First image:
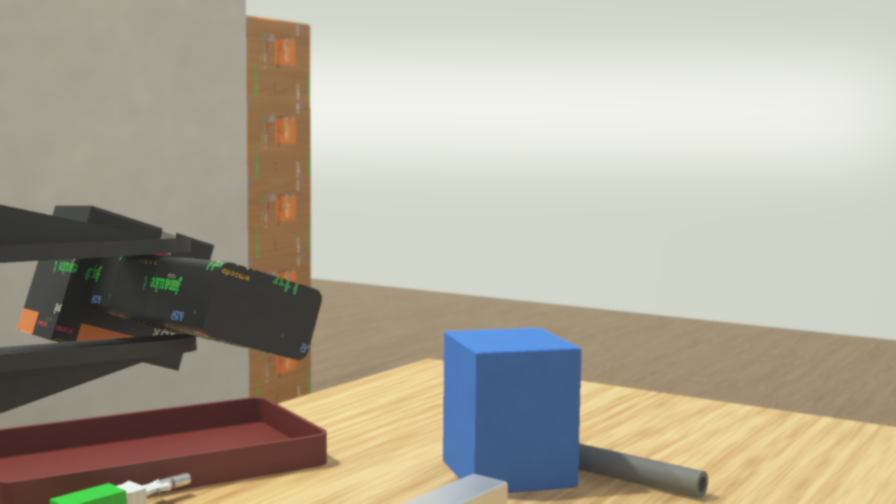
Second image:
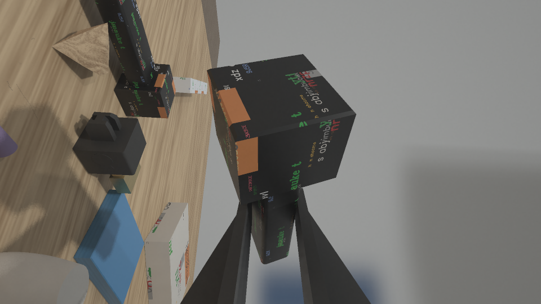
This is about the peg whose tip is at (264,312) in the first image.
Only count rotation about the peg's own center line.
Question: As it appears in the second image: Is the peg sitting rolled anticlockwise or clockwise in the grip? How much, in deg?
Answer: 19.5 deg anticlockwise
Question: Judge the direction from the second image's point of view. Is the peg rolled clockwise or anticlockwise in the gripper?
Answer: Anticlockwise
